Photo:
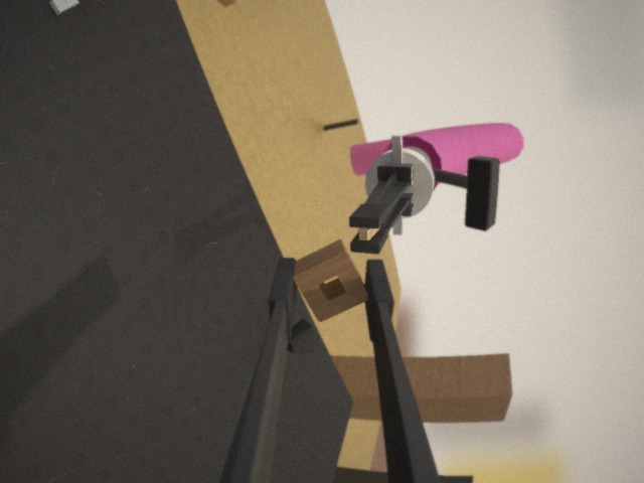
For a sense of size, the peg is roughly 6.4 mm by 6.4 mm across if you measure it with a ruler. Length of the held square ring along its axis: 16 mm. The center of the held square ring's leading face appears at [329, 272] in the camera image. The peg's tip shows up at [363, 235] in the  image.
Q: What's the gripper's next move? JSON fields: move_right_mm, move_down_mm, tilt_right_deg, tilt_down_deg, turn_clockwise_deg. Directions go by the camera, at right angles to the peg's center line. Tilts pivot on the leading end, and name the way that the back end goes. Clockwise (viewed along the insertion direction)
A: {"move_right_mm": -1.5, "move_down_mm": 0.1, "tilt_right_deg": -24, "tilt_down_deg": -1, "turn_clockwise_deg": 25}
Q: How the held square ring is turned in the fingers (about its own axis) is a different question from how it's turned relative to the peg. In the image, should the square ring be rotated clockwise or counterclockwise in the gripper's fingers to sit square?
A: clockwise
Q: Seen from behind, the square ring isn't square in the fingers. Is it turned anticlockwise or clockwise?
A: anticlockwise
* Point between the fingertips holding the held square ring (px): [330, 277]
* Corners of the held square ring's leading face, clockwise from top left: [293, 261], [341, 238], [363, 281], [317, 303]
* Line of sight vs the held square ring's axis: 22.7°
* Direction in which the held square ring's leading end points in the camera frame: [-0.05, -0.30, 0.95]
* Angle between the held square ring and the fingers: 9.5°
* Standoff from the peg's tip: 59.7 mm
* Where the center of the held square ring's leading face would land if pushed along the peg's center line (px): [365, 235]
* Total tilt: 24.2°
